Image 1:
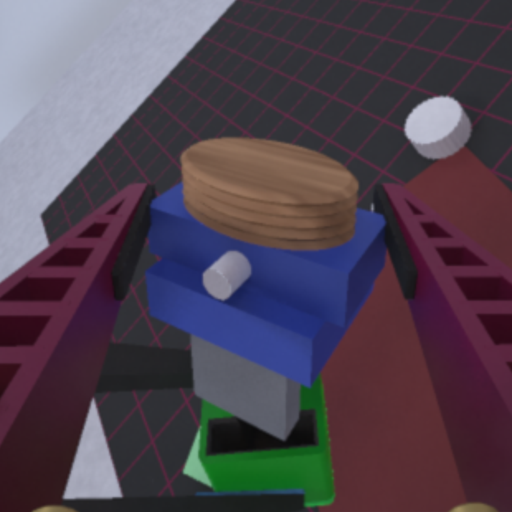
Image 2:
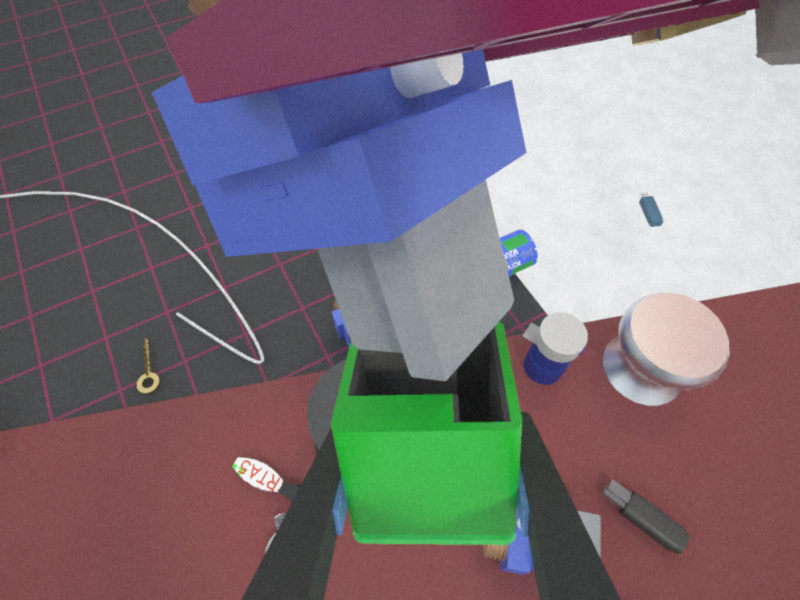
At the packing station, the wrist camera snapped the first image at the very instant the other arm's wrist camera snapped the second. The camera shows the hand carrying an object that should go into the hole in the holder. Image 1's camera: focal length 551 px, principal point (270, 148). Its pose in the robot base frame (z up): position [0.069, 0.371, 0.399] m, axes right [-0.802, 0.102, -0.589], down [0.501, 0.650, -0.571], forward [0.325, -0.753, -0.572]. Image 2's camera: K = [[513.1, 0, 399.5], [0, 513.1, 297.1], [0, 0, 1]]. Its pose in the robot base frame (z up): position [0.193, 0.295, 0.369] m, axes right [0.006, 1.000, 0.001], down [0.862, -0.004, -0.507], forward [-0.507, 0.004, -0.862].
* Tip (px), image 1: (265, 382)
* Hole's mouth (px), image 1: (261, 396)
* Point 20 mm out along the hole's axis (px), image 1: (249, 355)
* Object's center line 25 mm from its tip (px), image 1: (265, 309)
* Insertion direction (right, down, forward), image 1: [0.14, 0.79, 0.60]
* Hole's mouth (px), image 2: (426, 369)
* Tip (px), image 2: (424, 337)
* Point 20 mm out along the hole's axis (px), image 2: (420, 280)
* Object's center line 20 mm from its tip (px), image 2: (394, 241)
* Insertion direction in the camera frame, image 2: [0.08, 0.86, 0.51]
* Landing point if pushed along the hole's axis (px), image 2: (425, 362)
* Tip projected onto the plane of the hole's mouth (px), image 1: (268, 394)
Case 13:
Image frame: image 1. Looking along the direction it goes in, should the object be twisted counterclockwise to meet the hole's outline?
Yes.
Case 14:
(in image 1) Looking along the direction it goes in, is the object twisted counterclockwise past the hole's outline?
No.
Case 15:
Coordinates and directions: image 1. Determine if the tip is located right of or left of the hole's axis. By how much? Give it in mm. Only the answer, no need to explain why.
2 mm right
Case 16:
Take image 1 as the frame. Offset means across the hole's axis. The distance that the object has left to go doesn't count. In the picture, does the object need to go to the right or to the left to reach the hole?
It needs to go to the left.
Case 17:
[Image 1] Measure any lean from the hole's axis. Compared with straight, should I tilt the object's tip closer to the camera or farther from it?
Farther from the camera.
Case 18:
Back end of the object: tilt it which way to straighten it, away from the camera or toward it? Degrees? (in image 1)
Toward the camera, 10°
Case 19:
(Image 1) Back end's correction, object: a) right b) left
b
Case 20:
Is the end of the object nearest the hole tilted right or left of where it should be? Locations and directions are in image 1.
left
